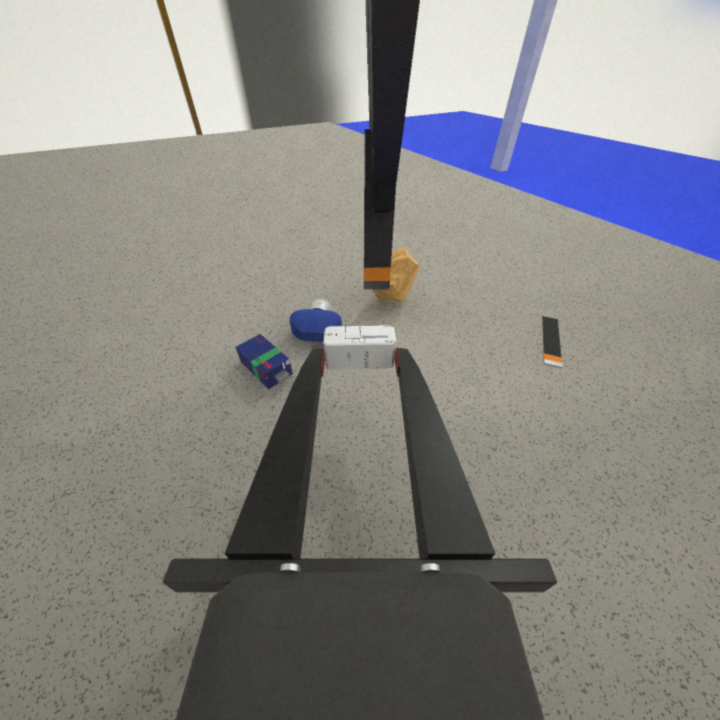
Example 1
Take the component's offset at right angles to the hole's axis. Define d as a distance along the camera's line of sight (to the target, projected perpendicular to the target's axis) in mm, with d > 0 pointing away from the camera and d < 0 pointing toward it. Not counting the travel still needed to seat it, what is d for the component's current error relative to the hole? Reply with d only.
2.5
